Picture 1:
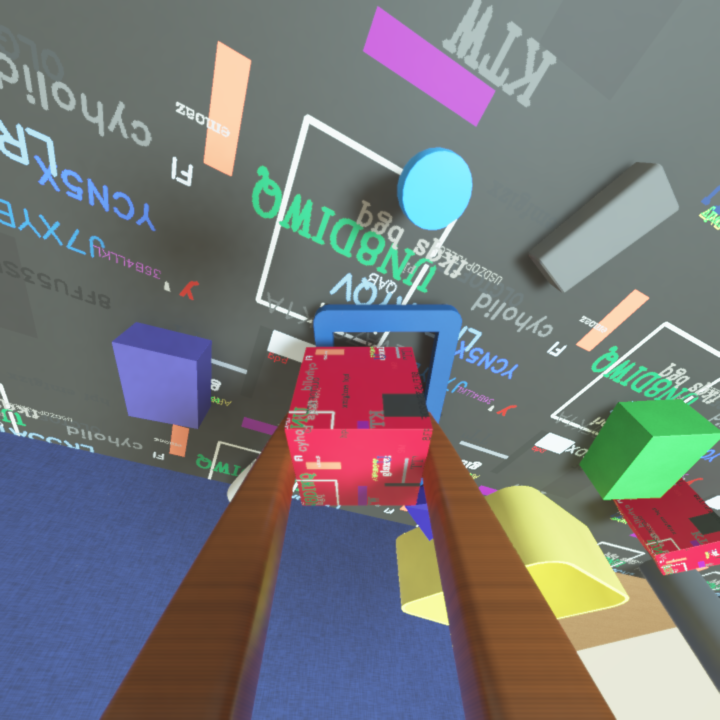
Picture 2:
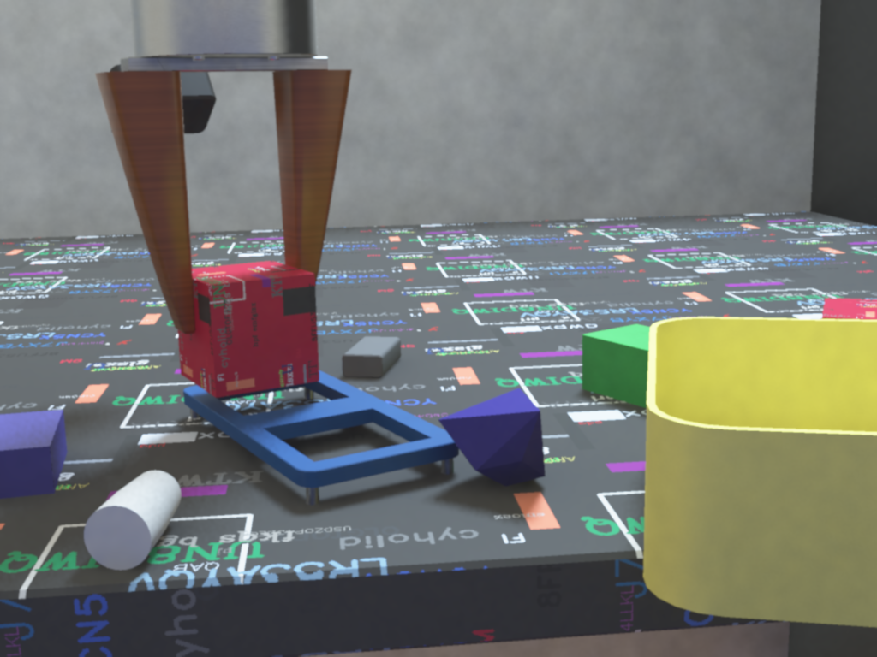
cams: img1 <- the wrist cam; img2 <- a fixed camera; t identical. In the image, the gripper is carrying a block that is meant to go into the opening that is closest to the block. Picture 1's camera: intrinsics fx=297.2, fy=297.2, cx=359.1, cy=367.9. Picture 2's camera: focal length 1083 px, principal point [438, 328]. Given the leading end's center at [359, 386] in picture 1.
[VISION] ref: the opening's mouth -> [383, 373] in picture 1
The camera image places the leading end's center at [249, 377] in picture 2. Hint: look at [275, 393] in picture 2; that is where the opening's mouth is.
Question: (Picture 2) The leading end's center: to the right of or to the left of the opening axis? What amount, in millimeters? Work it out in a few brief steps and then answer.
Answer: Leading end at [249, 377], opening at [275, 393]
Gap along the axis ≈ 9.8 mm
Pushed straight in, it lands at [250, 398]
Its miss has a component of 25.8 px left
Scale that way ≈ 2.16 px/mm
Offset = 25.8 / 2.16 = 11.9 mm
Answer: 11.9 mm left
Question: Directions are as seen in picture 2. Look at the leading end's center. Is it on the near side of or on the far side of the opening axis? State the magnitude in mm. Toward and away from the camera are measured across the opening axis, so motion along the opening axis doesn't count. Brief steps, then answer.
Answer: Picture 2: leading end at [249, 377], opening at [275, 393]
Picture 1: leading end at [359, 386], opening at [383, 373]
Let g be the gap along the axis, d the offset away from picture 2's camera, and s the offset to the right in picture 2
s ≈ -11.9 mm
In picture 2 it looks 8.1 mm out along the axis: 0.97 g + 0.26 d = 8.1
In picture 1 it looks 5.4 mm out along the axis: 0.62 g - 0.69 d + 0.37 s = 5.4
Solving: g = 9.8 mm, d = -5.4 mm
Answer: 5.4 mm to the near side
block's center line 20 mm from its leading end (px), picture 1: [358, 415]
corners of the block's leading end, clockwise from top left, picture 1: [306, 346], [411, 346], [402, 419], [315, 419]
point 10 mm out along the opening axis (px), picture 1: [384, 385]
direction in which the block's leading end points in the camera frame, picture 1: [0.00, -0.61, 0.79]
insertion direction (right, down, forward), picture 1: [0.00, -0.61, 0.79]
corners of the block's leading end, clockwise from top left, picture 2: [180, 374], [278, 360], [319, 381], [216, 397]
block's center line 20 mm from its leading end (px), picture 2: [246, 335]
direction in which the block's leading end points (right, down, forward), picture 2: [0.02, 0.98, 0.21]
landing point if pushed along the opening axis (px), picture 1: [359, 374]
